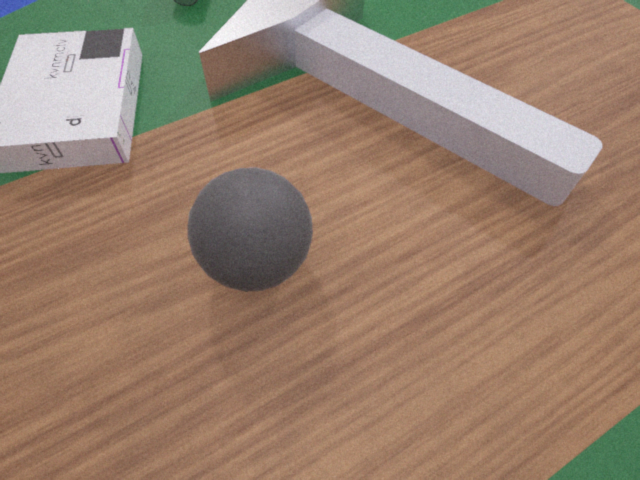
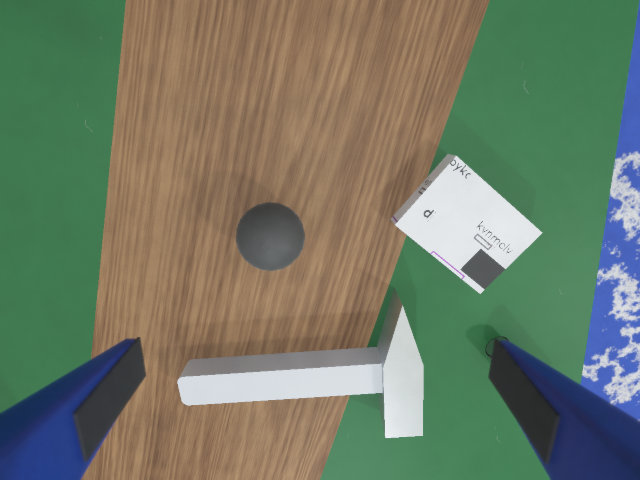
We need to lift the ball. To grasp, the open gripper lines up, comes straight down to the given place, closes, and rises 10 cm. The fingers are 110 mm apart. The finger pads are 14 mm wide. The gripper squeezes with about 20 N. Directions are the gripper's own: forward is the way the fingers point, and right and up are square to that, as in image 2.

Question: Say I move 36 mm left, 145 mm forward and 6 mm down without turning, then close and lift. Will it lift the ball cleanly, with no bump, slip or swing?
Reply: Yes.

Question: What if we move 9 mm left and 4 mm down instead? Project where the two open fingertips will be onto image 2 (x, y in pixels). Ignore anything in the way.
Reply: [117, 368] and [460, 370]
